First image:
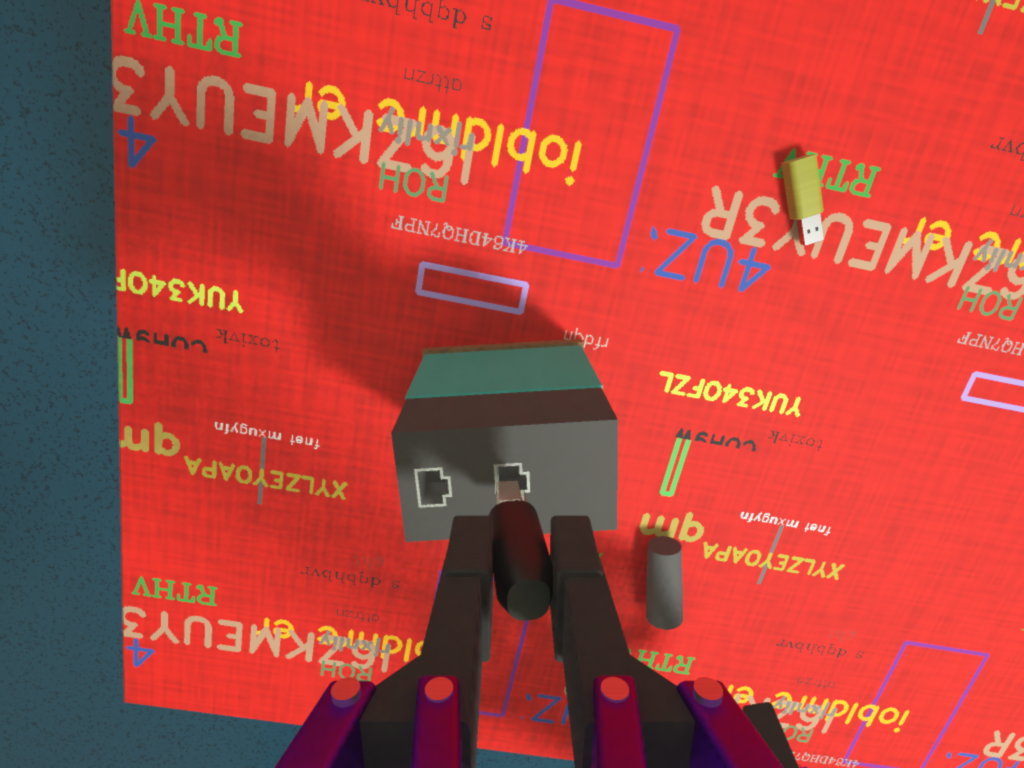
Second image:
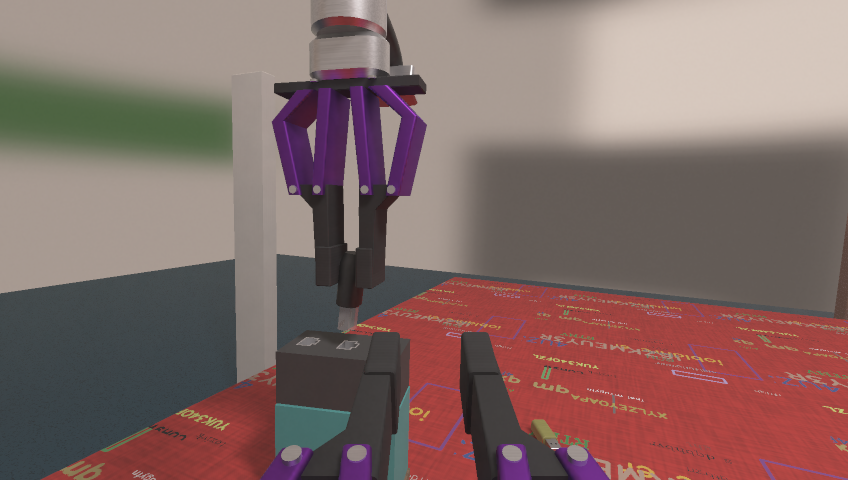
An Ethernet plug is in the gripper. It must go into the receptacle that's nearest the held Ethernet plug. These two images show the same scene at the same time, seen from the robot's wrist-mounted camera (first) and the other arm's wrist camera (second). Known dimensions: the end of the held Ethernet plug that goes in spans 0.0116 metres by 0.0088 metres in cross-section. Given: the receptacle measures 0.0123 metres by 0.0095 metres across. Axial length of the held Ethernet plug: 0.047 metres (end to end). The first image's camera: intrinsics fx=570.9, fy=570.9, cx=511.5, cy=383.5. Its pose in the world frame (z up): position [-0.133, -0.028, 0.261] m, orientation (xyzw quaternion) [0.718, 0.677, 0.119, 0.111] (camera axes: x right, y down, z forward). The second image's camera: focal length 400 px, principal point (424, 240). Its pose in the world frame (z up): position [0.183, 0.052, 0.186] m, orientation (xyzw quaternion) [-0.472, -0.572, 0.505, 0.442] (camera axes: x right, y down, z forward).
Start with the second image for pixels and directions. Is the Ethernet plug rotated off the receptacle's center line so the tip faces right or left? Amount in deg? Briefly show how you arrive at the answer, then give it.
Tip at (346, 327)
30 mm back along its center line: (351, 280)
If it were straight, that would be at (346, 279)
The difference has a component of 4.5 px right
At about 1.68 px/mm, that's 4.5 / 1.68 = 2.7 mm
Its tail end leans asin(2.7 / 30) = 5° that way, so its tip points left
Answer: left, 5°

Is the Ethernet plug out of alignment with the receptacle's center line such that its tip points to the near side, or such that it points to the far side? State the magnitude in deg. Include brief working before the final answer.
If it were straight, the Ethernet plug would be seen about 72° from end-on
It's seen about 70° from end-on
Its tail end leans 72 - 70 = 2° to the near side, so its tip points to the far side
Answer: far side, 2°

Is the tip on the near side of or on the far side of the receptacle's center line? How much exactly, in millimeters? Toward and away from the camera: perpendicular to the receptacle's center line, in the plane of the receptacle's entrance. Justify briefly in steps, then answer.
The second image: tip at (346, 327), receptacle at (347, 345)
The first image: tip at (506, 497), receptacle at (509, 483)
Let g be the gap along the axis, d the offset away from the second image's camera, and s the offset to the right in the second image
s ≈ -0.5 mm
In the second image it looks 10.1 mm out along the axis: 0.94 g + 0.35 d = 10.1
In the first image it looks 4.4 mm out along the axis: 0.48 g - 0.82 d - 0.33 s = 4.4
Solving: g = 10.4 mm, d = 0.9 mm
Answer: far side, 0.9 mm

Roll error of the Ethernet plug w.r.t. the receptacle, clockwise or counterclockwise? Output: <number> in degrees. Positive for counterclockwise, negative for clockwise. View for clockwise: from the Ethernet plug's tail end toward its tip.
-3

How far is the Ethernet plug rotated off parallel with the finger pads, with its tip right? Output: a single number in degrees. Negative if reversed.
-7

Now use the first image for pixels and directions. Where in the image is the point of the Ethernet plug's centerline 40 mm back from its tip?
(524, 581)

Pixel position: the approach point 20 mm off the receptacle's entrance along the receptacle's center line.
(510, 516)

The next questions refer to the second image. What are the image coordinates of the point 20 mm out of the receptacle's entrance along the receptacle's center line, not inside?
(347, 313)

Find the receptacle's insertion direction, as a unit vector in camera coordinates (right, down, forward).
[-0.03, 0.99, 0.10]

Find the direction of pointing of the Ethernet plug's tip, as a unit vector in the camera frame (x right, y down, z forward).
[-0.12, 0.99, 0.12]

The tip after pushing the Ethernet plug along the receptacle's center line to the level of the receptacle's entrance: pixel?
(346, 344)

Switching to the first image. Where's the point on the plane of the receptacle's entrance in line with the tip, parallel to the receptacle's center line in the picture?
(506, 481)
